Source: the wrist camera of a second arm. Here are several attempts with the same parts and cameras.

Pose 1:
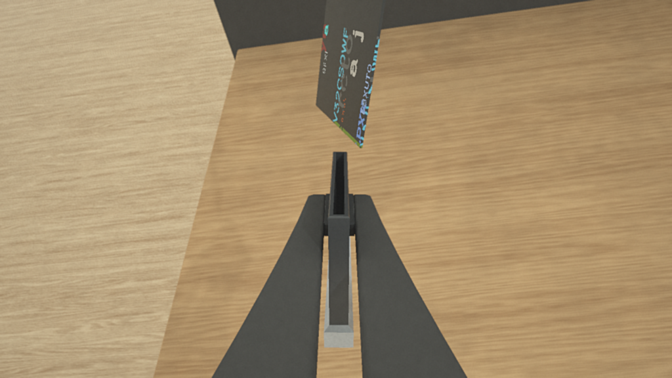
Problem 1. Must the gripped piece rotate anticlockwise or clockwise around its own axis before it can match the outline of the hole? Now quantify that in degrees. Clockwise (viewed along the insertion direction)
clockwise, 18 degrees
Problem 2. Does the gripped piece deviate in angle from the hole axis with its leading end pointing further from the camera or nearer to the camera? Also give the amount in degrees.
further, 2 degrees
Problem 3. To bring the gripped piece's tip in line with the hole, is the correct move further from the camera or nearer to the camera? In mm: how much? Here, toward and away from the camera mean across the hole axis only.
nearer, 23 mm
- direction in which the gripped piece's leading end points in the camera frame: [-0.13, 0.90, 0.41]

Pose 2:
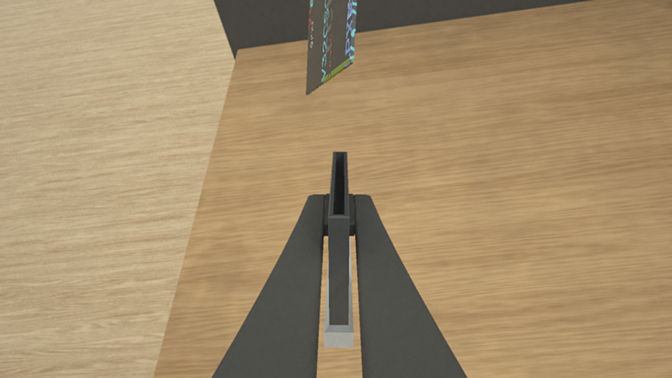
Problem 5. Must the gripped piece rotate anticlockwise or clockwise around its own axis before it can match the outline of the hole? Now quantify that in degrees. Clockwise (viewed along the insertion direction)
clockwise, 15 degrees
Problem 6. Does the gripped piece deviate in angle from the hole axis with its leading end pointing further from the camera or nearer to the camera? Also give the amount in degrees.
nearer, 18 degrees
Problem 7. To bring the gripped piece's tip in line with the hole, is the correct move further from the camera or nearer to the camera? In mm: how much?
further, 4 mm
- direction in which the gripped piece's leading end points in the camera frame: [-0.05, 0.99, 0.09]

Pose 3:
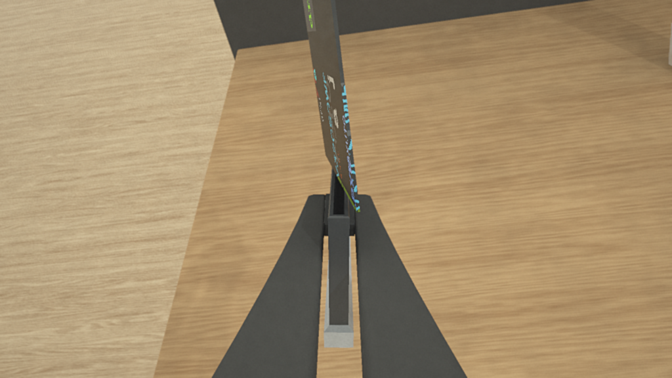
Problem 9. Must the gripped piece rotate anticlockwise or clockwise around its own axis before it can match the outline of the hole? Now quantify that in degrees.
clockwise, 11 degrees
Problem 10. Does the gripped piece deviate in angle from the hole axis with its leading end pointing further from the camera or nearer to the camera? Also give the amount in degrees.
0 degrees
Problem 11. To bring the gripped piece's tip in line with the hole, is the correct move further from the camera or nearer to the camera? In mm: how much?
further, 3 mm
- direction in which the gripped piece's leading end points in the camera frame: [0.13, 0.92, 0.38]
